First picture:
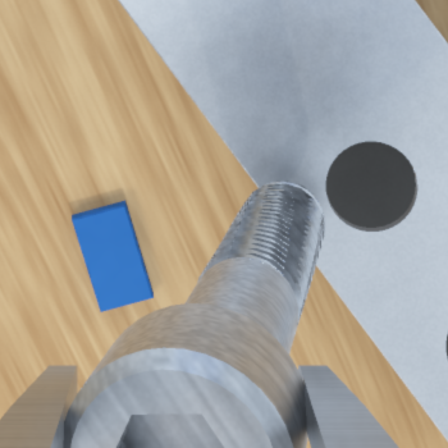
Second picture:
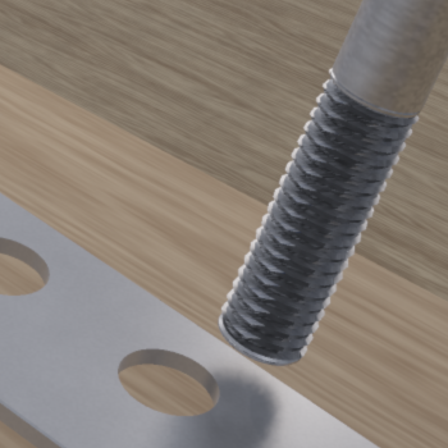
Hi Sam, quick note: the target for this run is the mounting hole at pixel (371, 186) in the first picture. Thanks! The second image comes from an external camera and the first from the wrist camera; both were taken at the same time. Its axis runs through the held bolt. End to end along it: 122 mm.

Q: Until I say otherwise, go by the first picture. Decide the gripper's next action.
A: Tilt the held bolt's rear end 6 degrees right, pivoting on its tip. Move the held bolt 21 mm right and 7 mm up in the image. Then guide it straight in.
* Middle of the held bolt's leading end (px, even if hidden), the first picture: (283,221)
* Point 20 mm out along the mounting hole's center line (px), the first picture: (378,205)
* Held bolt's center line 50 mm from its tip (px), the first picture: (253,290)
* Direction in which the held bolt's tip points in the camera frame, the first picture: [0.20, -0.06, 0.98]
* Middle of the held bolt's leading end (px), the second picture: (259,339)
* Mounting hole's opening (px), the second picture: (168,381)
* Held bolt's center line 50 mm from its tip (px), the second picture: (353,138)
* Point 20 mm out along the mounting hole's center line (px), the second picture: (195,303)
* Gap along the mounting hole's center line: 7 mm
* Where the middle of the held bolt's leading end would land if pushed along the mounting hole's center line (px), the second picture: (250,363)
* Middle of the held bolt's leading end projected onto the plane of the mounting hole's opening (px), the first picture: (283,215)
